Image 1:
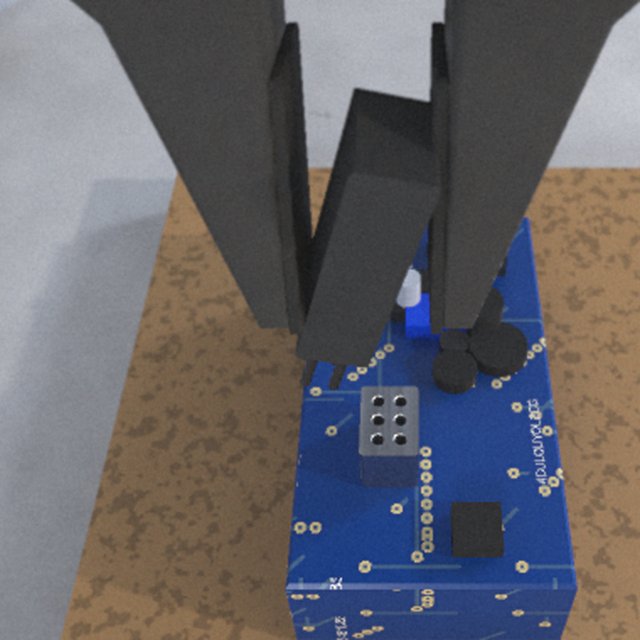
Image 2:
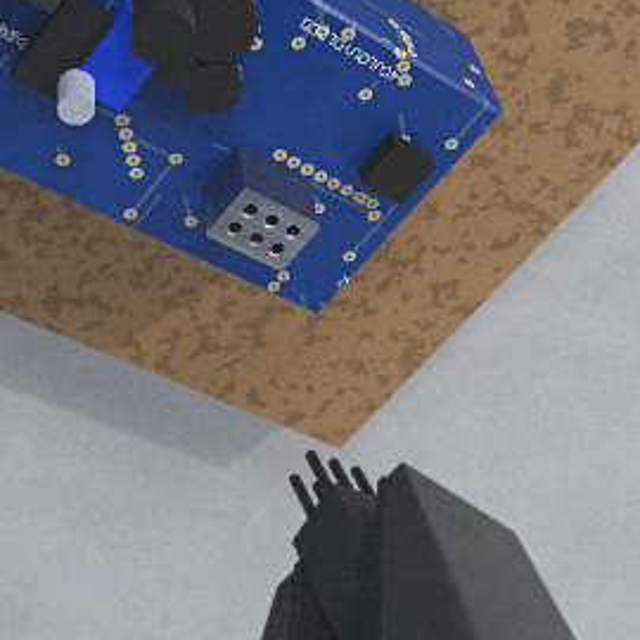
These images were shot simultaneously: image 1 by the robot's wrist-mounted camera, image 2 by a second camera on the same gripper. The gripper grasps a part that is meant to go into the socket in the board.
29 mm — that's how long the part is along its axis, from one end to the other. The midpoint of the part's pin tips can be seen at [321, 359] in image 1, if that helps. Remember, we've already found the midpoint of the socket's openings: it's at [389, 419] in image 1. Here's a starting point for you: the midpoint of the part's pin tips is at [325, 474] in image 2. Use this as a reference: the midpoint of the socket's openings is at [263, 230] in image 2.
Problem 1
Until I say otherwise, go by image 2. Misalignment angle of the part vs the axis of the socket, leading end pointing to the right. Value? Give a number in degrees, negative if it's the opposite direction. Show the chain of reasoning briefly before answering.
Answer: Leading end at [325, 474]
10 mm back along its center line: [368, 553]
If it were straight, that would be at [343, 572]
The difference has a component of 27.7 px to the right
At about 12.57 px/mm, that's 27.7 / 12.57 = 2.2 mm
Its tail end leans asin(2.2 / 10) = 13° that way, so its leading end points to the left
=> -13
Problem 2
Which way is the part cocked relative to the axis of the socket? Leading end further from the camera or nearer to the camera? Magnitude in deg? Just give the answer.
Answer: 7° further
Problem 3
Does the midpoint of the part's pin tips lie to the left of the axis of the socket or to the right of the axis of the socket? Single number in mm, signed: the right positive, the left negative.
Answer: 1.6
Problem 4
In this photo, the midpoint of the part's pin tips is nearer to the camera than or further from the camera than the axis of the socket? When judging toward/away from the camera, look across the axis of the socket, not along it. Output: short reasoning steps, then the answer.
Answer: Image 2: leading end at [325, 474], socket at [263, 230]
Image 1: leading end at [321, 359], socket at [389, 419]
Let g be the gap along the axis, d the offset away from image 2's camera, and s the offset to the right in image 2
s ≈ 1.6 mm
In image 2 it looks 21.5 mm out along the axis: 0.64 g + 0.77 d - 0.01 s = 21.5
In image 1 it looks 5.6 mm out along the axis: 0.54 g - 0.57 d - 0.62 s = 5.6
Solving: g = 22.2 mm, d = 9.5 mm
=> further
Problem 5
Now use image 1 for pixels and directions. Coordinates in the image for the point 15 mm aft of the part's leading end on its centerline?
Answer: [354, 259]
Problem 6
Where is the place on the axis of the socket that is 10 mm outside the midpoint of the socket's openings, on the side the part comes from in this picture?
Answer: [388, 368]
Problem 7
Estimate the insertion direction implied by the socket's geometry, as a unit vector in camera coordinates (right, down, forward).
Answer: [0.00, 0.68, 0.73]
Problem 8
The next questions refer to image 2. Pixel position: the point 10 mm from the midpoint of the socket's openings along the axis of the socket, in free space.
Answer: [275, 300]
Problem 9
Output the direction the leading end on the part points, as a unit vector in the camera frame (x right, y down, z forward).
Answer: [-0.38, -0.37, 0.85]
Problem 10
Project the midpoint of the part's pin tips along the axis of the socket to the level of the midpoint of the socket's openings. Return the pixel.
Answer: [292, 299]
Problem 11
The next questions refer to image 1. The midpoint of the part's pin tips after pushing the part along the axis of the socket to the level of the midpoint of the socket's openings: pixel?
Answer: [335, 481]
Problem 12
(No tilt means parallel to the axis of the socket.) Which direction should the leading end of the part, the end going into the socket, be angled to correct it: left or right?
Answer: right
